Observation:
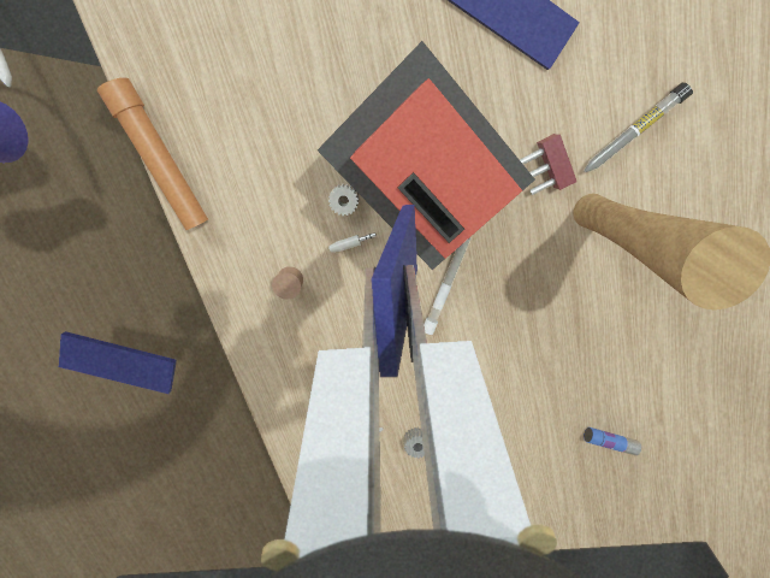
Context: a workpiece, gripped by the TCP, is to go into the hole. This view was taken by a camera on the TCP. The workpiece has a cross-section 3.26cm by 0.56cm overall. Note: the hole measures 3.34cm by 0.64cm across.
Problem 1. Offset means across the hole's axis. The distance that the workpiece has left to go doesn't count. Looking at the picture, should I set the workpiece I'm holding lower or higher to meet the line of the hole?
higher

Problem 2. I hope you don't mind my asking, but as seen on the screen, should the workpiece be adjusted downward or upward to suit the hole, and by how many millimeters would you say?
Upward, 13 mm

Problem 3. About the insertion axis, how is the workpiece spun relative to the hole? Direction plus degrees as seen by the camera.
CW 40°

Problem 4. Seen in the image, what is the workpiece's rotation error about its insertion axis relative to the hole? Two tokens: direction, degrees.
clockwise 40

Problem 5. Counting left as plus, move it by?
-11 mm

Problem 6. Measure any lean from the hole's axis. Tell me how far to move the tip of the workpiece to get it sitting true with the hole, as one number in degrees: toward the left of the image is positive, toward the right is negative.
8°

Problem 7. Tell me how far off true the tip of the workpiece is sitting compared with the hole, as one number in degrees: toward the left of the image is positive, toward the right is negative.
-8°

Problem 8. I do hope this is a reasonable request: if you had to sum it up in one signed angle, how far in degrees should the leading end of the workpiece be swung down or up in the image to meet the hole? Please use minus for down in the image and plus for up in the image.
-3°

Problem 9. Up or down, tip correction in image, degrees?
Down 3°
